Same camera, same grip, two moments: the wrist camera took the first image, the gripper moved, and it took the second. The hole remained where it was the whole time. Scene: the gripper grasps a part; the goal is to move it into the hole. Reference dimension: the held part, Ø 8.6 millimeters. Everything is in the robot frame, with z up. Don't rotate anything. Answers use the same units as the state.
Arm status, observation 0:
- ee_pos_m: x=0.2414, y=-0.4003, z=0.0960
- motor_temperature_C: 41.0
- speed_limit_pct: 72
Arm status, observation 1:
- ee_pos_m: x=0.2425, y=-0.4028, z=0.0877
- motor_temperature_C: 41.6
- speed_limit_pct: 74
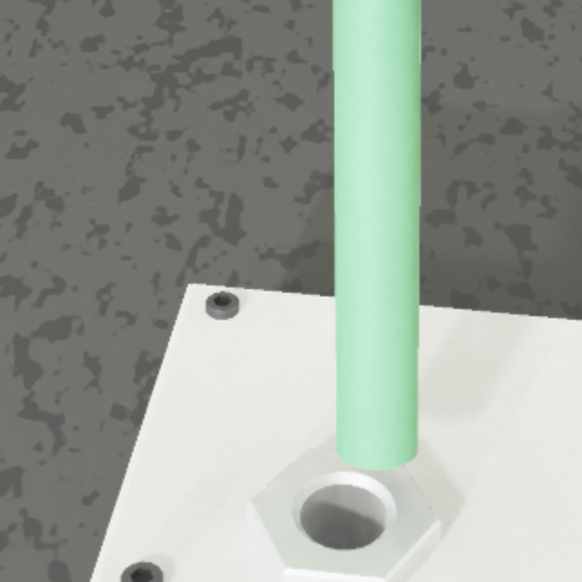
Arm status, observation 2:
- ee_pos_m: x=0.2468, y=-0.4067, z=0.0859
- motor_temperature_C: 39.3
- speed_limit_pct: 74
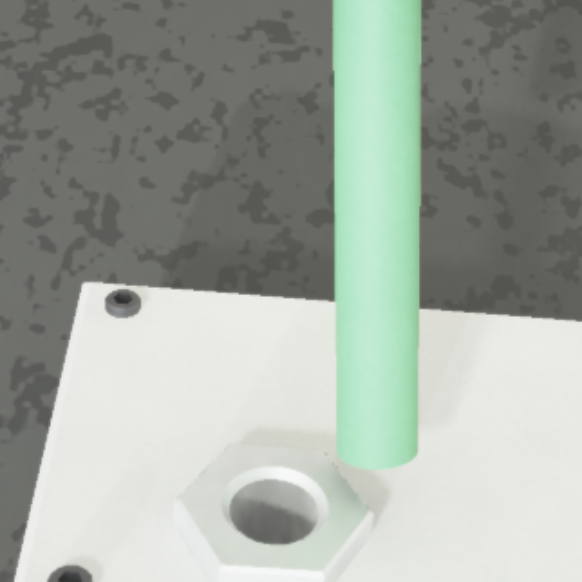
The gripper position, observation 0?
x=0.2414, y=-0.4003, z=0.0960
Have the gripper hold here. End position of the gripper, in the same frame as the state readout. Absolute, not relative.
x=0.2468, y=-0.4067, z=0.0859
